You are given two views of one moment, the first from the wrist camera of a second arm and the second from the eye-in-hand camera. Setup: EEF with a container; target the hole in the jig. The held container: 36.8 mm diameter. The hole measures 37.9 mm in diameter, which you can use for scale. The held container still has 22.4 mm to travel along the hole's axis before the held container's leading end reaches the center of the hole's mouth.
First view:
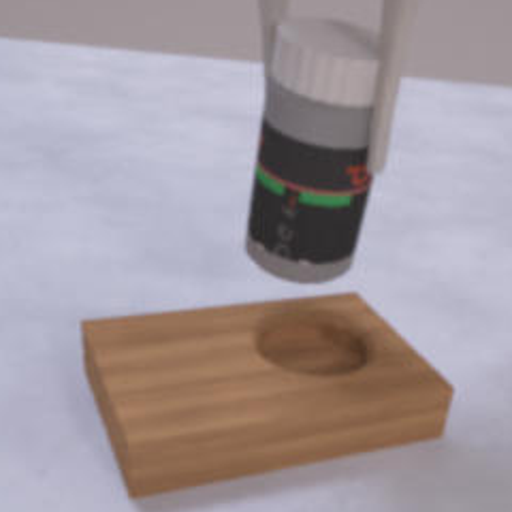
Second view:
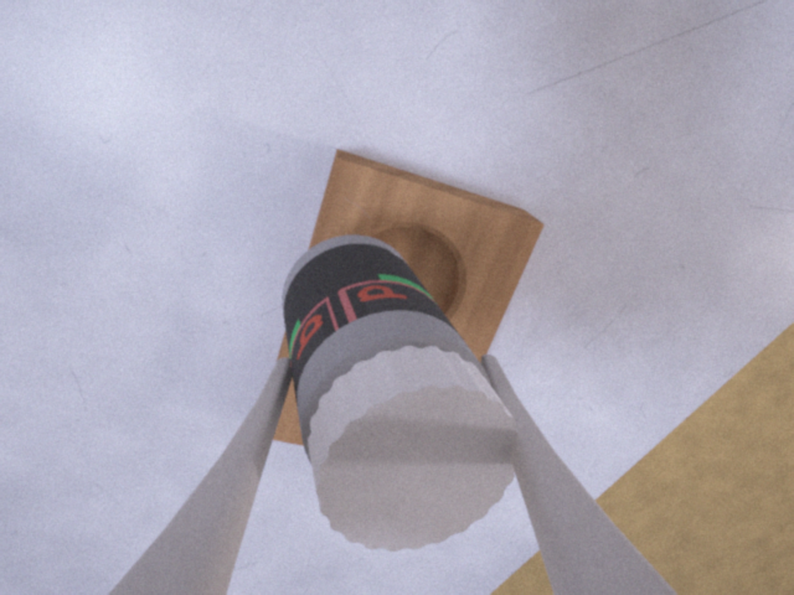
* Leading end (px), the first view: [298, 256]
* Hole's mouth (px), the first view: [313, 342]
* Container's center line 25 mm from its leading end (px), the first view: [311, 188]
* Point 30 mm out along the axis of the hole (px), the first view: [324, 259]
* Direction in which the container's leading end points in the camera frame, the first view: [-0.16, 0.75, 0.64]
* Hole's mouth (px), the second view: [403, 284]
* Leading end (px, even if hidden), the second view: [348, 295]
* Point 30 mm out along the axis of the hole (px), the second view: [417, 325]
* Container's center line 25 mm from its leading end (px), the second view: [366, 339]
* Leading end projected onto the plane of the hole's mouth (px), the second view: [346, 268]
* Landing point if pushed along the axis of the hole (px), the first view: [291, 315]

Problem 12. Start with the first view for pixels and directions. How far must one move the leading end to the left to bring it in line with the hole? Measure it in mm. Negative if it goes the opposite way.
-8.5

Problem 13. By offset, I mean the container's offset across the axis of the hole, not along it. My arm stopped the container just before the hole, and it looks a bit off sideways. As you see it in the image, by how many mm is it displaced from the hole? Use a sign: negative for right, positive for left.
+8.5 mm

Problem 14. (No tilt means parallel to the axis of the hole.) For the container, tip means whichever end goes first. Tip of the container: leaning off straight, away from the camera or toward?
Away

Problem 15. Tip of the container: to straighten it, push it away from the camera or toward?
Toward

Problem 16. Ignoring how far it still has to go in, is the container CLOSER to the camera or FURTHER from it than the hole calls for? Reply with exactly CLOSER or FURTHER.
FURTHER

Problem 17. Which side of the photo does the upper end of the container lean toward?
The right.
